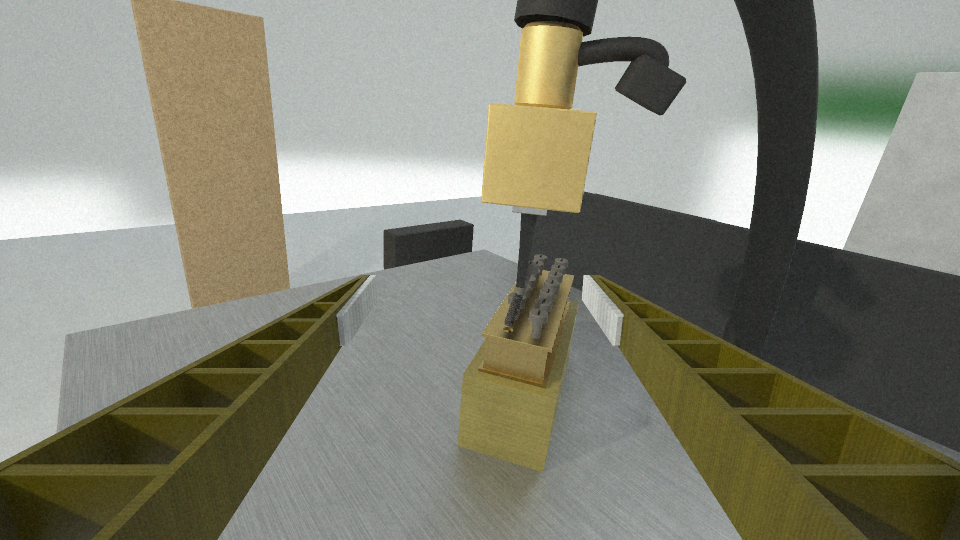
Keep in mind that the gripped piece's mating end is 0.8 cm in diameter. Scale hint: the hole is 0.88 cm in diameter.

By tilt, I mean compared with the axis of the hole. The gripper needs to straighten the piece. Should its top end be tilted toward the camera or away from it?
toward
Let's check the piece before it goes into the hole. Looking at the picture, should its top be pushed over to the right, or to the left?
Left
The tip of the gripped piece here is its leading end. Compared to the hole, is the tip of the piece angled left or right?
Left.
